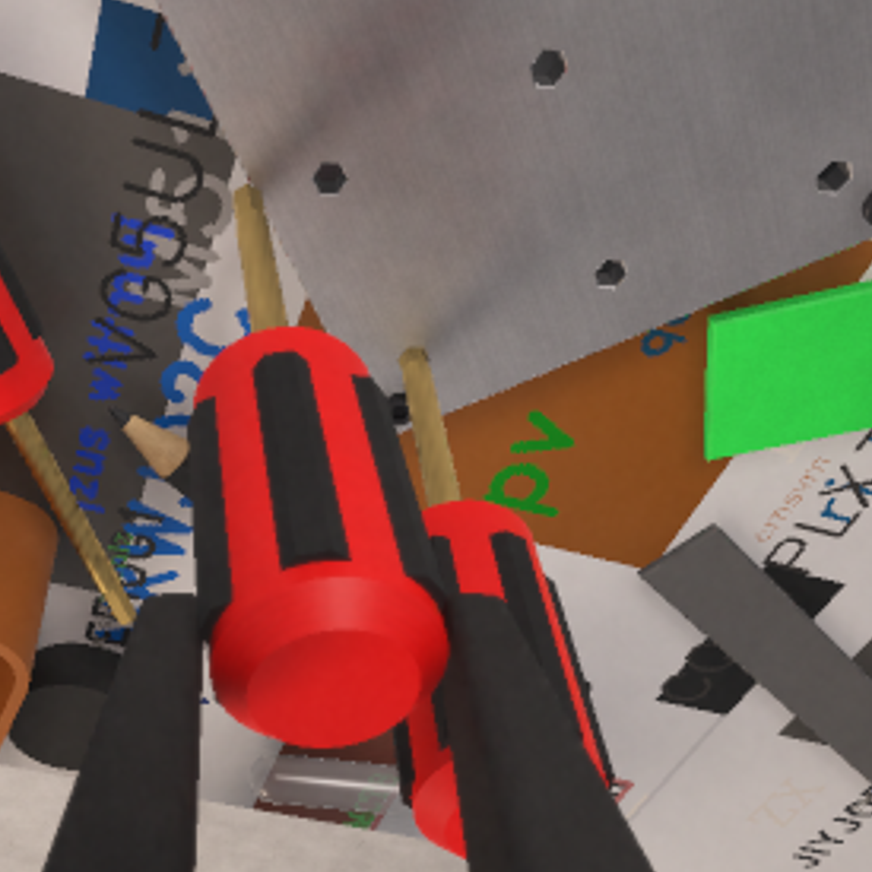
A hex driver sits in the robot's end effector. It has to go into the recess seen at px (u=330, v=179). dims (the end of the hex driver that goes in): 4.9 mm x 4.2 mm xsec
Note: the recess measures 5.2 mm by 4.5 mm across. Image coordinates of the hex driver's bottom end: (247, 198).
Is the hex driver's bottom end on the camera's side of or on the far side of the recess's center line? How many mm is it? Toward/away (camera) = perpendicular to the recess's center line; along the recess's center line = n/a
2 mm to the far side
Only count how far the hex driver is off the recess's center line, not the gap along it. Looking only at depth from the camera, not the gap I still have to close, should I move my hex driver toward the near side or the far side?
Toward the near side.
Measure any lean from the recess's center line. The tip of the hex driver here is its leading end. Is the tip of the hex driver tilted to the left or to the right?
The tip is tilted to the left.
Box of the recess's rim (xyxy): [314, 163, 346, 194]
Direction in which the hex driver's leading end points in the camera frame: [-0.07, -0.69, 0.72]
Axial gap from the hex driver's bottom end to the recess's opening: 0 mm
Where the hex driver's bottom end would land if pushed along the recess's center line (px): (247, 197)
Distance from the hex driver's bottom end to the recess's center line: 13 mm
